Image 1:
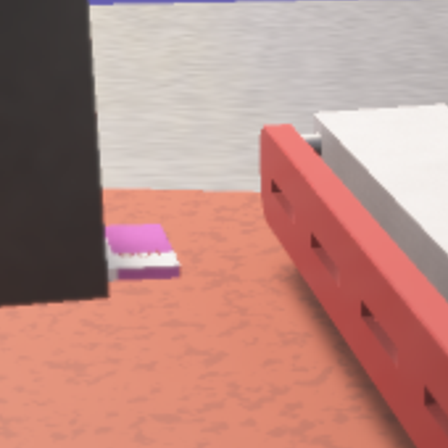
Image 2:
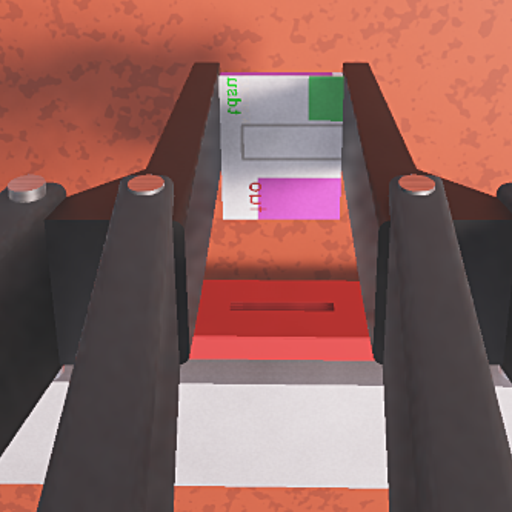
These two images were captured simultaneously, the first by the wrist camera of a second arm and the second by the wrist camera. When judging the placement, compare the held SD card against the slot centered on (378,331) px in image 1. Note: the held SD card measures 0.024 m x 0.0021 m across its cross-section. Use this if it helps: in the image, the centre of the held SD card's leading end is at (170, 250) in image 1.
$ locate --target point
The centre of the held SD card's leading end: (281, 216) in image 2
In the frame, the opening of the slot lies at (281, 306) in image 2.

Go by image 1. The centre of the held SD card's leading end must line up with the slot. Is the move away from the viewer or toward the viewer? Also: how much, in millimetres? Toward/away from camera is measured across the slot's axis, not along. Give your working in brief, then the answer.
Image 1: leading end at (170, 250), slot at (378, 331)
Image 2: leading end at (281, 216), slot at (281, 306)
Let g be the gap along the axis, d the offset away from image 1's camera, and s the offset downward in image 1
s ≈ -16.4 mm
In image 1 it looks 32.4 mm out along the axis: 0.97 g + 0.23 d + 0.01 s = 32.4
In image 2 it looks -0.2 mm across the axis (right is positive): 0.95 d - 0.32 s = -0.2
Solving: g = 34.9 mm, d = -5.7 mm
=> 5.7 mm away
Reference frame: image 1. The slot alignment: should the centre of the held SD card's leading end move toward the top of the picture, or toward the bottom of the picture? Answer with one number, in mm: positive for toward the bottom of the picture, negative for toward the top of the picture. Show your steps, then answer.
Leading end at (170, 250), slot at (378, 331)
Gap along the axis ≈ 34.7 mm
Pushed straight in, it lands at (378, 233)
Its miss has a component of 98.2 px toward the top of the picture
Scale that way ≈ 6.0 px/mm
Offset = 98.2 / 6.0 = 16.4 mm
=> 16.4
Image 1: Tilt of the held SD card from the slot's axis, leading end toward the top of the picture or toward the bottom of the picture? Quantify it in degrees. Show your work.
Leading end at (170, 250)
10 mm back along its center line: (108, 252)
If it were straight, that would be at (108, 255)
The difference has a component of 2.4 px toward the top of the picture
At about 6.29 px/mm, that's 2.4 / 6.29 = 0.4 mm
Its back end leans asin(0.4 / 10) = 2° that way, so its leading end points toward the bottom of the picture
=> 2° down
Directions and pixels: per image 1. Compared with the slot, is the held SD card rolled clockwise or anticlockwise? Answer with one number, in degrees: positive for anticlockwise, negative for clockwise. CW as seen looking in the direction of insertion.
1
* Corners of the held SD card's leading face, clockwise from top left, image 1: (160, 223), (180, 265), (180, 278), (160, 236)
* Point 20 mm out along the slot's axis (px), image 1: (263, 342)
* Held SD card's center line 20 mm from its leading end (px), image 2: (281, 130)
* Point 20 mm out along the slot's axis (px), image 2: (281, 234)
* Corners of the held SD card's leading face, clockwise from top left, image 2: (223, 214), (338, 214), (339, 219), (223, 219)
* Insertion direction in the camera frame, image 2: [0.00, 0.95, 0.31]
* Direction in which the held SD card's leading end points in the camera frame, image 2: [0.00, 0.94, 0.35]
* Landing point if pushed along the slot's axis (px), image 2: (281, 355)
